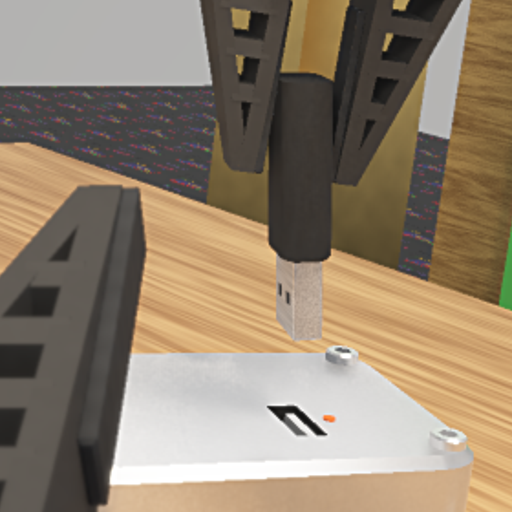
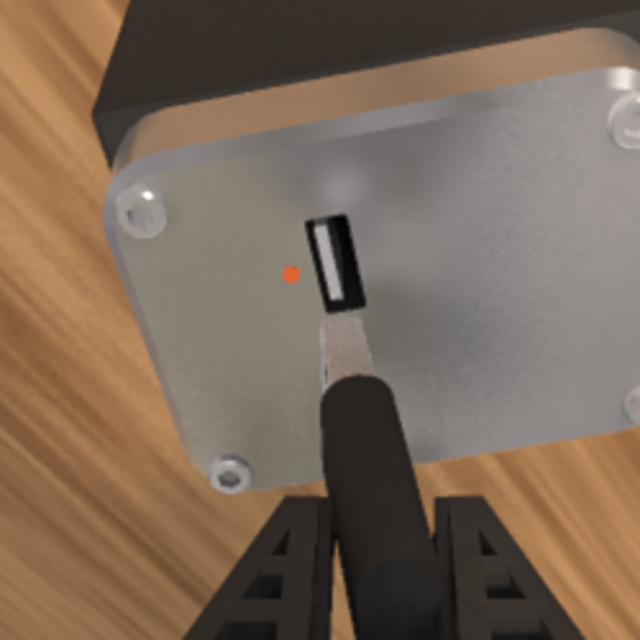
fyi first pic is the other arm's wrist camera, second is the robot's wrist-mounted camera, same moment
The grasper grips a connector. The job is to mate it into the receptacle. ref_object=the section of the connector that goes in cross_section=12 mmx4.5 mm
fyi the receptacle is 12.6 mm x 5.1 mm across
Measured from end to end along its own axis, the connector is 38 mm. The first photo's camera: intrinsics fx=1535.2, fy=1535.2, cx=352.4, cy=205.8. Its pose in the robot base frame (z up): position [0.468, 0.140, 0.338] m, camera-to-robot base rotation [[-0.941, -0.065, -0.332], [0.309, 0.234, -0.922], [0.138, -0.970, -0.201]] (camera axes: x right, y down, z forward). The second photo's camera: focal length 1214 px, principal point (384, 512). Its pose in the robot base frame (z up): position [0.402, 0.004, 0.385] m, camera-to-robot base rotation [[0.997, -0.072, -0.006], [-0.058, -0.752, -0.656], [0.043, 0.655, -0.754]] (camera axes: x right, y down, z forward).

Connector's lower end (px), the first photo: (298, 329)
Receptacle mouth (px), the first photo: (296, 420)
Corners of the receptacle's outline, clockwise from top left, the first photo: (265, 405), (295, 405), (328, 435), (297, 436)
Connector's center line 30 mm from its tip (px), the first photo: (299, 132)
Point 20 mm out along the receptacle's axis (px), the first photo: (314, 291)
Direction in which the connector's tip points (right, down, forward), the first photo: [-0.01, 0.98, 0.19]
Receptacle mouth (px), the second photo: (336, 265)
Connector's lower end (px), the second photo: (341, 362)
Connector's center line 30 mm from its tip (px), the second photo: (384, 553)
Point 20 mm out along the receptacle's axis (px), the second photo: (338, 362)
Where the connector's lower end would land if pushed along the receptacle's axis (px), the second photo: (339, 302)
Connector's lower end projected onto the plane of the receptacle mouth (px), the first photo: (287, 408)
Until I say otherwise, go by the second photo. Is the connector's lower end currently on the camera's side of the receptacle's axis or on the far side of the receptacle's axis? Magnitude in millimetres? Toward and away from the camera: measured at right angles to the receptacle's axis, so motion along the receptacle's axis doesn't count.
Far side, 5.0 mm
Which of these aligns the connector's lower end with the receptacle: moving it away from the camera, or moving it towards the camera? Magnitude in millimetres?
Towards, 5.0 mm
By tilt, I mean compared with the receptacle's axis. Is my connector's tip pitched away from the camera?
No.
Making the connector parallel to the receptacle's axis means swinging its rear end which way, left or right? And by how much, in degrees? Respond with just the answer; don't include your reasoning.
Left, 7°
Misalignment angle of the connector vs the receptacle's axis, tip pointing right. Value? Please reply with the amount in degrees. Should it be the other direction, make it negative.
-7
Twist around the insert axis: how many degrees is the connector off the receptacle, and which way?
10°, clockwise
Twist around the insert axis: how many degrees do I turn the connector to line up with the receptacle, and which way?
10°, counterclockwise
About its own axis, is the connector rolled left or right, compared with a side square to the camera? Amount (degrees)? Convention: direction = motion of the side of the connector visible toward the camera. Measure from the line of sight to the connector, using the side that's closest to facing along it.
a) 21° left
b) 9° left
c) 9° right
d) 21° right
c
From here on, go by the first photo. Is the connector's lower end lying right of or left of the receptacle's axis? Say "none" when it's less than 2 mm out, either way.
none
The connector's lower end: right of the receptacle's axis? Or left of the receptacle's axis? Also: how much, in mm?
Left, 1.6 mm
